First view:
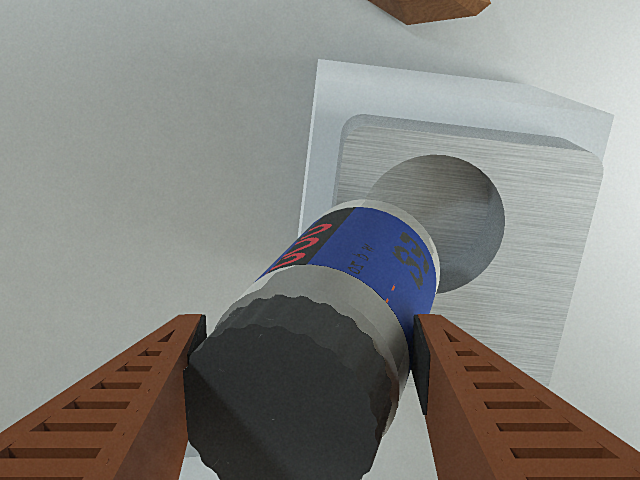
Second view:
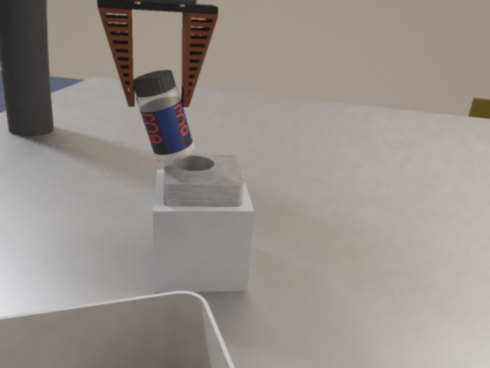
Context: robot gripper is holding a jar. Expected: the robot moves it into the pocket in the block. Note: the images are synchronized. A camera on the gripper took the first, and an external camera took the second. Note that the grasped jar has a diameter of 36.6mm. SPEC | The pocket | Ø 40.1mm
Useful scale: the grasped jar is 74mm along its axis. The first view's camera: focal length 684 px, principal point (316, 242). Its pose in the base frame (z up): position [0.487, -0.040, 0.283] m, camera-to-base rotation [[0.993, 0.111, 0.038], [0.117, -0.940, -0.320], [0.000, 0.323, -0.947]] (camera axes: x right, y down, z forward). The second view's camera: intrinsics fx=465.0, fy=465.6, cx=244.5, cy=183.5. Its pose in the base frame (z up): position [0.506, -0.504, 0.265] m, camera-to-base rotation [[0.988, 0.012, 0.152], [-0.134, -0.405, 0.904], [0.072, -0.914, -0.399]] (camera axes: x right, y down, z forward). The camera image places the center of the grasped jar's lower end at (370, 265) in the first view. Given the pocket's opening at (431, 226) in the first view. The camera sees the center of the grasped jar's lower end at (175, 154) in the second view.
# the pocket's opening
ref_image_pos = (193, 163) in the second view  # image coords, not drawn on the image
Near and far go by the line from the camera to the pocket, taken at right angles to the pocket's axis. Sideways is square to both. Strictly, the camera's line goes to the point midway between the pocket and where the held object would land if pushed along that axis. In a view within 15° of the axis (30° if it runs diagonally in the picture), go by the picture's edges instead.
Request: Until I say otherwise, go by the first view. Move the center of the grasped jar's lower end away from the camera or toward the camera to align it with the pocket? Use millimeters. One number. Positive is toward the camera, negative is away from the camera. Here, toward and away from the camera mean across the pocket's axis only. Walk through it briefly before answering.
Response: The first view: leading end at (370, 265), pocket at (431, 226)
The second view: leading end at (175, 154), pocket at (193, 163)
Let g be the gap along the axis, d the offset away from the first view's camera, and s the offset to the right in the first view
s ≈ -18.7 mm
In the first view it looks 1.5 mm out along the axis: 0.34 g + 0.93 d + 0.14 s = 1.5
In the second view it looks 6.8 mm out along the axis: 0.93 g - 0.31 d + 0.18 s = 6.8
Solving: g = 11.1 mm, d = 0.4 mm
Answer: +0.4
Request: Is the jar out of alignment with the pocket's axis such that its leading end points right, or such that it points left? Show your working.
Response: Leading end at (370, 265)
50 mm back along its center line: (315, 353)
If it were straight, that would be at (389, 357)
The difference has a component of 69.1 px left
At about 5.13 px/mm, that's 69.1 / 5.13 = 13.5 mm
Its rear end leans asin(13.5 / 50) = 16° that way, so its leading end points right
Answer: Right
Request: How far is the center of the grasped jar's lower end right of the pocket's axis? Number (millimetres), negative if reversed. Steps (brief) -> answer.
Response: Leading end at (370, 265), pocket at (431, 226)
Gap along the axis ≈ 11.1 mm
Pushed straight in, it lands at (367, 250)
Its miss has a component of 68.5 px left
Scale that way ≈ 3.66 px/mm
Offset = 68.5 / 3.66 = 18.7 mm
Answer: -18.7
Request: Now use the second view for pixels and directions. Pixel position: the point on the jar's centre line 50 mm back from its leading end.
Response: (160, 103)
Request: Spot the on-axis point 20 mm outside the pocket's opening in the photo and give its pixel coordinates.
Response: (193, 142)
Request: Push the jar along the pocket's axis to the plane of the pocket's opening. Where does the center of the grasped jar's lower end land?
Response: (175, 166)
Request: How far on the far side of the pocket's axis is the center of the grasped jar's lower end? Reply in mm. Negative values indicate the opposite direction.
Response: -9.3
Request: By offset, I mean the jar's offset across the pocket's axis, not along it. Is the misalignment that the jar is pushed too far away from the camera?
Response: No
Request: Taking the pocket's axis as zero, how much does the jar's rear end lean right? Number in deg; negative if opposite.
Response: -16
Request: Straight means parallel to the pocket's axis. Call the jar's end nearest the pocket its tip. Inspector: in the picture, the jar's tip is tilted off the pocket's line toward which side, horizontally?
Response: Right
